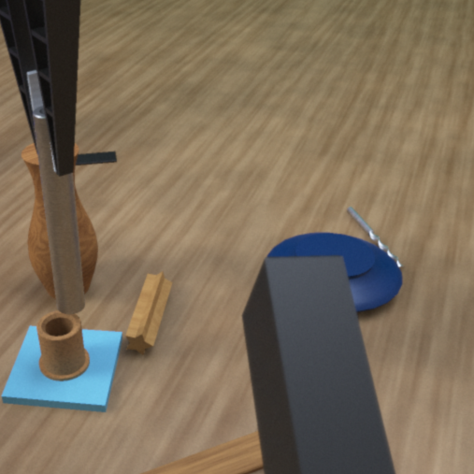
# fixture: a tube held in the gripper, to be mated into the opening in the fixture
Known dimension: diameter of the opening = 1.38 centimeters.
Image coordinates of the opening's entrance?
(58, 324)
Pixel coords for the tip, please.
(71, 305)
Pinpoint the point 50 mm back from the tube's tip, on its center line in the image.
(61, 215)
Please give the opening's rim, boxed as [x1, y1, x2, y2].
[44, 315, 72, 334]
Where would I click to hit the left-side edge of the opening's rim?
(44, 326)
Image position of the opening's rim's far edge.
(57, 315)
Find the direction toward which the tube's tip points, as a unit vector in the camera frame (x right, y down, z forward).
[0.05, 0.81, 0.58]
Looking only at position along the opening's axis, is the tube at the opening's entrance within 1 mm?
No
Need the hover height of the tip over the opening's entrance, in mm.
8.1 mm
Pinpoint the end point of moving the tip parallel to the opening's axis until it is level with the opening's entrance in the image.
(72, 318)
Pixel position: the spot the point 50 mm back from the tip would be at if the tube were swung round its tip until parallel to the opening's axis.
(59, 216)
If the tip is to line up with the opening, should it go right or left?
Left
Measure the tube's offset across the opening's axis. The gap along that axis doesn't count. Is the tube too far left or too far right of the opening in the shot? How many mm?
Right, 7.1 mm
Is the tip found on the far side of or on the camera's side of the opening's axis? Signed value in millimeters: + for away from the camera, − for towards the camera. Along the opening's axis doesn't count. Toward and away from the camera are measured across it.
+2.9
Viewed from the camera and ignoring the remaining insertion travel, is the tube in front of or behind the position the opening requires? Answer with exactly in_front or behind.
behind
